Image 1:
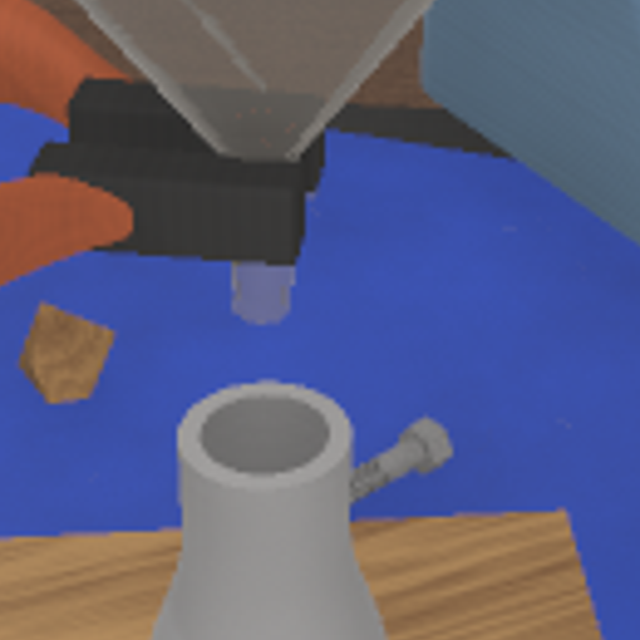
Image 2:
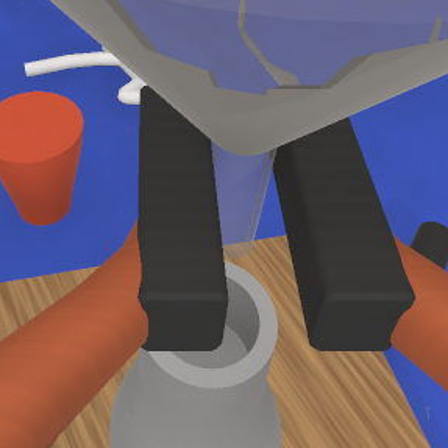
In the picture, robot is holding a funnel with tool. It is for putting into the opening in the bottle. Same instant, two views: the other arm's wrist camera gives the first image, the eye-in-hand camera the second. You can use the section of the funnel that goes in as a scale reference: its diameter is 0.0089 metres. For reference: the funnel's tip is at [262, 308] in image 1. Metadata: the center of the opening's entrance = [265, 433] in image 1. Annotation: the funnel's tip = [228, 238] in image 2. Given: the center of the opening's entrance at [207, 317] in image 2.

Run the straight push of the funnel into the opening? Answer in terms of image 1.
Yes. It's lined up and straight, so push it straight in.
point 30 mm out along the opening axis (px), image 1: [261, 244]
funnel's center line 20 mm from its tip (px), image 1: [259, 169]
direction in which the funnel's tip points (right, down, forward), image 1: [-0.06, 0.84, 0.54]
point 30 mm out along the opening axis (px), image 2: [221, 202]
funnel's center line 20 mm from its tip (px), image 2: [241, 141]
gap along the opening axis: 21.6 mm
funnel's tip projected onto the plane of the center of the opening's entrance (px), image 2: [218, 315]
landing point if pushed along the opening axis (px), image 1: [264, 441]
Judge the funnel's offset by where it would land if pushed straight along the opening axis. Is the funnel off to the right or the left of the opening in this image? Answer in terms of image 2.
The right
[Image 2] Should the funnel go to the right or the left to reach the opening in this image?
The left
